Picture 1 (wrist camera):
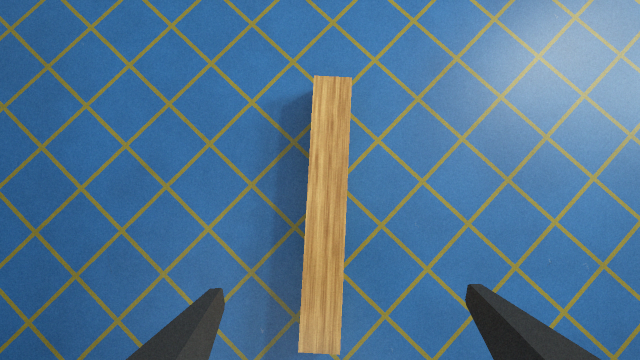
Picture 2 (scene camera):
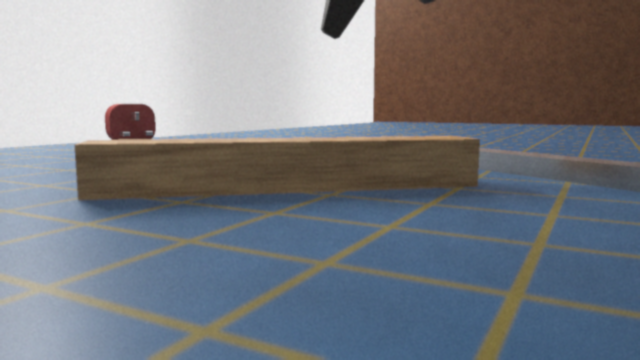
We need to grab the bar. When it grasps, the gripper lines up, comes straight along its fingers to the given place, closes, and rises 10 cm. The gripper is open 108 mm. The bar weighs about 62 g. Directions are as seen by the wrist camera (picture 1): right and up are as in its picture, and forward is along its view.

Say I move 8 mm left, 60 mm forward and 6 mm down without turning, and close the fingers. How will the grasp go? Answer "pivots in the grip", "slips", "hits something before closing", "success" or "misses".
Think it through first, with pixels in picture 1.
Open fingertips: (242, 269) and (408, 266)
Their height above the table: 17 mm
Way in: clear.
The fingers overlap it by 8 mm from their tips.
Width at the pads: 26 mm
Once gripped, the pads press on it head-on.
Weight: about 62 g
Center of mass: (326, 208)
The pads can hold that.
Answer: success
